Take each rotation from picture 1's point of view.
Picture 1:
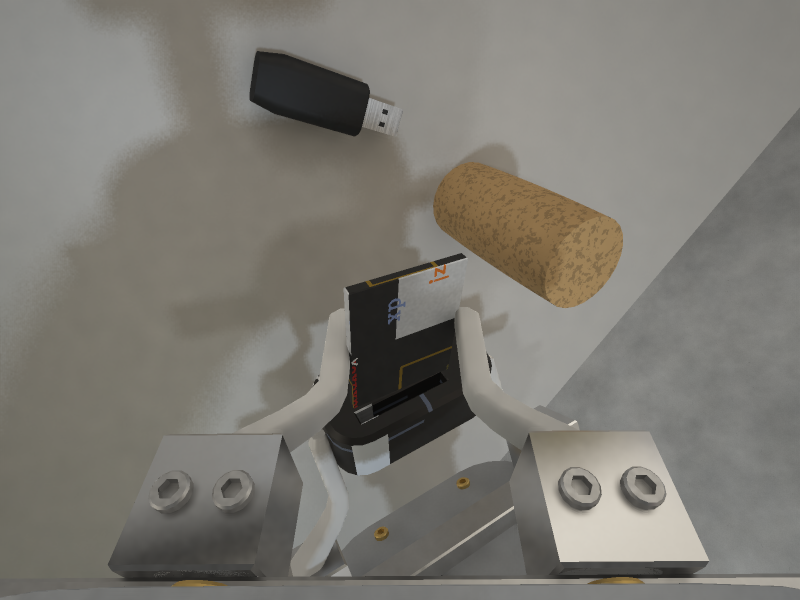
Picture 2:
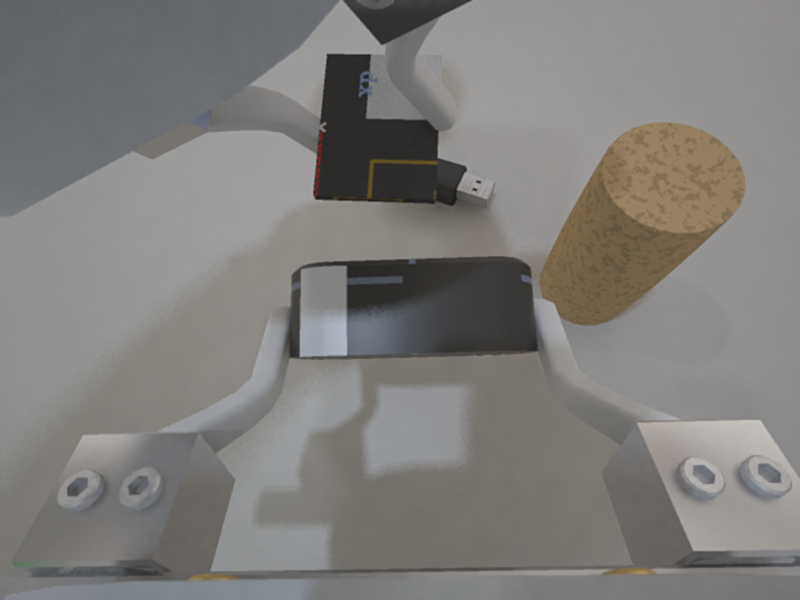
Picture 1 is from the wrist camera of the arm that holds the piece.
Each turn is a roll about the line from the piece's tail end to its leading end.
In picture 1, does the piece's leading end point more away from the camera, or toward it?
away
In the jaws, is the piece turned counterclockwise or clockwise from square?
counterclockwise
